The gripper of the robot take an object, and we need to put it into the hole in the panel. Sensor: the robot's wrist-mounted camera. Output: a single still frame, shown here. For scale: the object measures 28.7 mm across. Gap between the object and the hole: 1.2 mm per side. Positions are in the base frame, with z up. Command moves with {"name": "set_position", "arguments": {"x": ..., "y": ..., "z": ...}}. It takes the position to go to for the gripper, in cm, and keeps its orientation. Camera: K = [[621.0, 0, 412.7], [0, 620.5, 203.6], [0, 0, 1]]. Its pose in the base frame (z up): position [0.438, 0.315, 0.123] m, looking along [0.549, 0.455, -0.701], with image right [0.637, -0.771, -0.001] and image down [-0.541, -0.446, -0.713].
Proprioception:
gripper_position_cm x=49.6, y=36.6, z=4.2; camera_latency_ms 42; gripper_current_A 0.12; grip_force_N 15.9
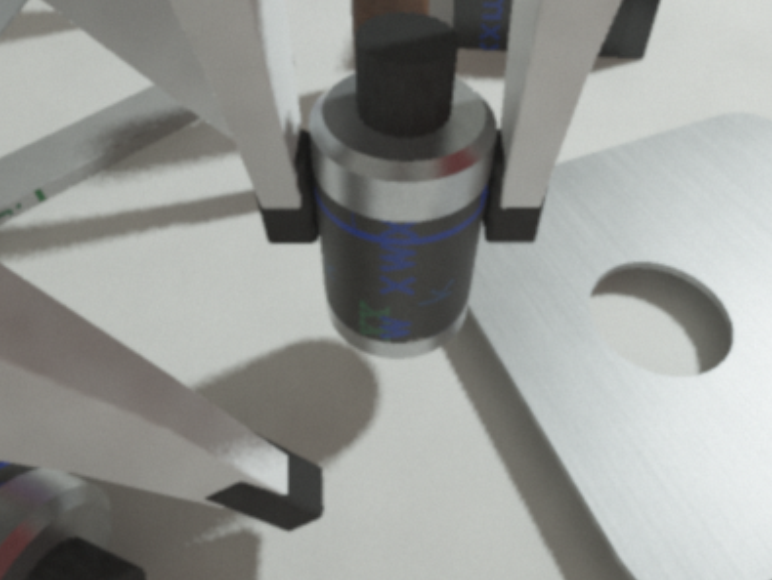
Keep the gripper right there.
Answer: {"name": "set_position", "arguments": {"x": 49.6, "y": 36.6, "z": 4.2}}

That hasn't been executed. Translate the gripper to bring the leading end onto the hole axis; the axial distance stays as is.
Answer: {"name": "set_position", "arguments": {"x": 53.7, "y": 32.4, "z": 4.2}}
